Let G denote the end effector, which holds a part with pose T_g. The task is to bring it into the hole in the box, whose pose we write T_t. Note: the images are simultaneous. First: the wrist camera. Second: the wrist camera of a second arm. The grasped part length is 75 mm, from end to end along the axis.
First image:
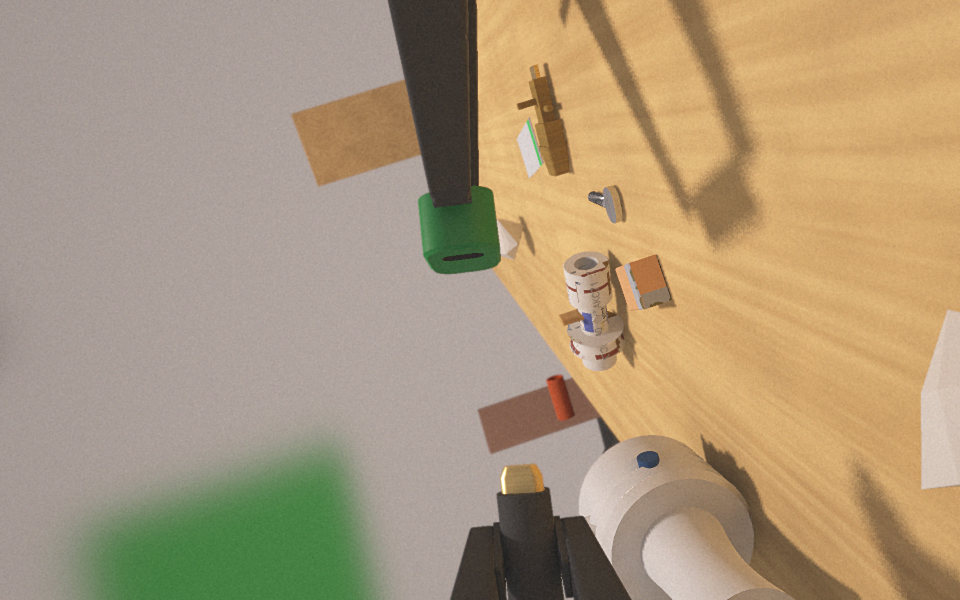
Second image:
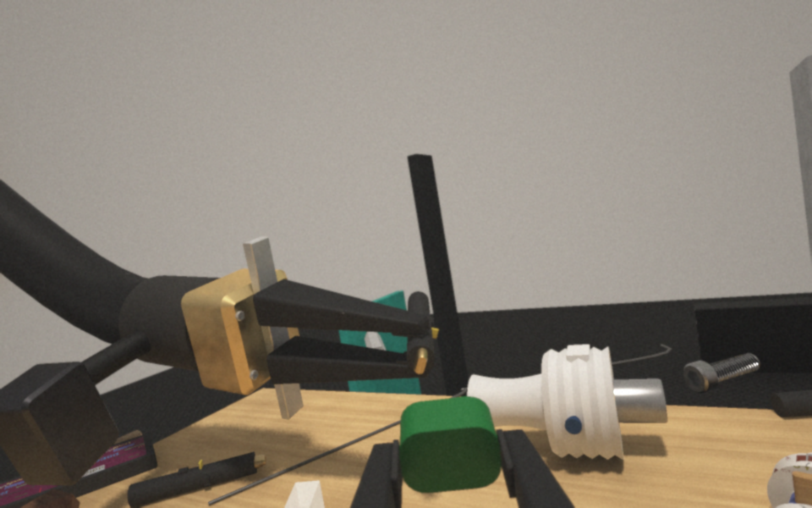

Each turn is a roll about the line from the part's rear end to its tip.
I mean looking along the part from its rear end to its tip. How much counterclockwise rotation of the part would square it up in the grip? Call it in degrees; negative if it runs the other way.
-20.3
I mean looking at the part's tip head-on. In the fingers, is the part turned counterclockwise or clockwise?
Clockwise
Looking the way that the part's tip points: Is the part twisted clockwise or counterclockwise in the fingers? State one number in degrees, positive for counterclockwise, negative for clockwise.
+20.3
